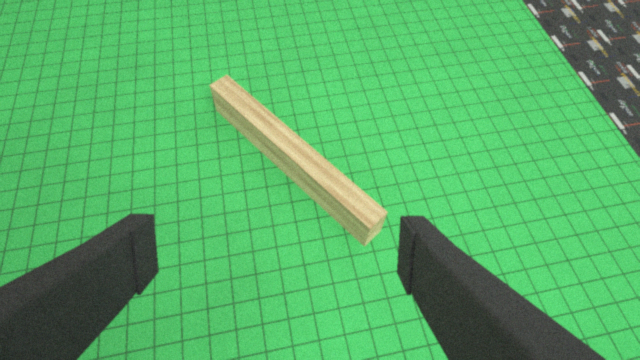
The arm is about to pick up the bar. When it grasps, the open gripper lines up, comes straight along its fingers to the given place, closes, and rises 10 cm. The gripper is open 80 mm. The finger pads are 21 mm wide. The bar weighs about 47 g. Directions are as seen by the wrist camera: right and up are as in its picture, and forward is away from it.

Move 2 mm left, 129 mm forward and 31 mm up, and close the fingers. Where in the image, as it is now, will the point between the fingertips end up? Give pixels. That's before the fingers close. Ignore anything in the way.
(295, 164)

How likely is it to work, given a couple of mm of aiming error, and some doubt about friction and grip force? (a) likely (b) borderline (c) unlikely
c

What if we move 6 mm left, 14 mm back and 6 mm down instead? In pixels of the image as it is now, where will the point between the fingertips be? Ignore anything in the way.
(252, 271)

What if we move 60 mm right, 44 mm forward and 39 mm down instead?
(424, 317)

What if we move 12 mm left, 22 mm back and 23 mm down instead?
(226, 339)

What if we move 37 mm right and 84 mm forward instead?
(362, 219)
